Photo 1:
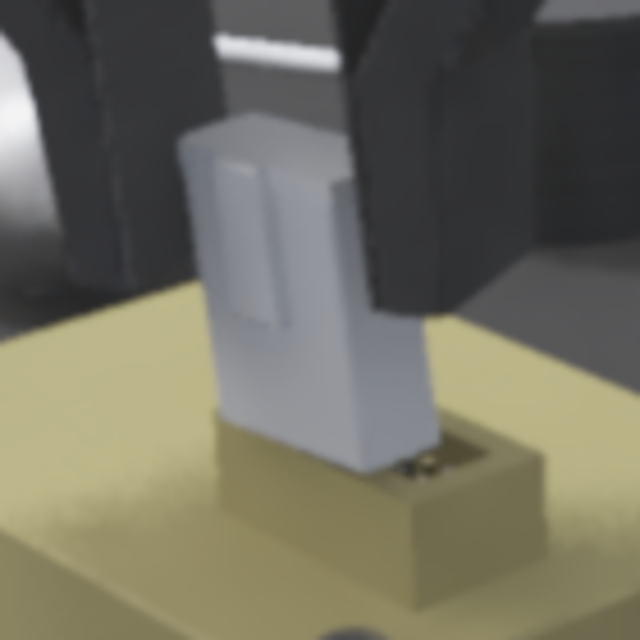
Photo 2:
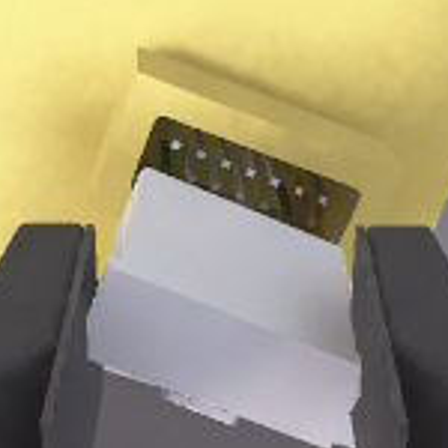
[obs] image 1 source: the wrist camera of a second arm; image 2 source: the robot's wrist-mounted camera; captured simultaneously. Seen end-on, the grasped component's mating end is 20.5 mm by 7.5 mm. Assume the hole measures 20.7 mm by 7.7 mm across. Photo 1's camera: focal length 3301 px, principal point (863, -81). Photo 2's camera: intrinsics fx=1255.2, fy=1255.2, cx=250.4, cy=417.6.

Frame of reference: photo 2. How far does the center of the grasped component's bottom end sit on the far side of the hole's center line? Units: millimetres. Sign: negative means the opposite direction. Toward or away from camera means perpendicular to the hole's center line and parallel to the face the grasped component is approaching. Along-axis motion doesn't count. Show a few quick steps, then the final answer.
Photo 2: leading end at (230, 241), hole at (246, 190)
Photo 1: leading end at (329, 432), hole at (376, 430)
Let g be the gap along the axis, d the offset away from photo 2's camera, and s the offset to the right in photo 2
s ≈ -2.4 mm
In photo 2 it looks 4.3 mm out along the axis: 0.35 g + 0.94 d + 0.03 s = 4.3
In photo 1 it looks 0.1 mm out along the axis: 0.91 g - 0.38 d - 0.14 s = 0.1
Solving: g = 1.5 mm, d = 4.1 mm
So: +4.1

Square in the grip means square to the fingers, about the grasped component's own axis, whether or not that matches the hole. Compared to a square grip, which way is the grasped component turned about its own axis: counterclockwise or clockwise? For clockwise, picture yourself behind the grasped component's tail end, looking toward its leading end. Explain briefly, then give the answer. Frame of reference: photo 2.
Across its leading end, its midline runs from (128, 200) to (329, 281)
Square in the fingers, that would run from (122, 239) to (339, 243)
So it's rolled about 23° clockwise
So: clockwise

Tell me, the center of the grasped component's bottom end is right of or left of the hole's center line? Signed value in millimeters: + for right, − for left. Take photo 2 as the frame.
-2.4

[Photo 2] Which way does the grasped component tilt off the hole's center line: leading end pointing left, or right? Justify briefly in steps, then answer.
Leading end at (230, 241)
20 mm back along its center line: (224, 338)
If it were straight, that would be at (248, 336)
The difference has a component of 23.2 px left
At about 12.43 px/mm, that's 23.2 / 12.43 = 1.9 mm
Its tail end leans asin(1.9 / 20) = 5° that way, so its leading end points right
So: right
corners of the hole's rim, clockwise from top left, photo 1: (261, 407), (338, 381), (495, 453), (417, 483)
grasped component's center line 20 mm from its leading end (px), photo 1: (296, 195)
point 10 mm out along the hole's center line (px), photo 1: (371, 315)
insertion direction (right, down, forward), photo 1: [0.00, 0.96, 0.26]
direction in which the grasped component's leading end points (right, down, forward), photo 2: [0.01, -0.51, 0.86]
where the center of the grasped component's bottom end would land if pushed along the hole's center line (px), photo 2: (229, 235)
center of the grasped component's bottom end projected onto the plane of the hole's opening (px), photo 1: (329, 448)

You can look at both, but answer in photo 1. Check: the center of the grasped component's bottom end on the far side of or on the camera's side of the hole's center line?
camera's side

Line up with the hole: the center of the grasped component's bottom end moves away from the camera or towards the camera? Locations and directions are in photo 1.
away

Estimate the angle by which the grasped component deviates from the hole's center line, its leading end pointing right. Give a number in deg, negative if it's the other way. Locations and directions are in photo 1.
+5

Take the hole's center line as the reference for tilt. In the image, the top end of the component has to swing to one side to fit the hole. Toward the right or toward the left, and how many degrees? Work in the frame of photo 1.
Toward the right, 5°
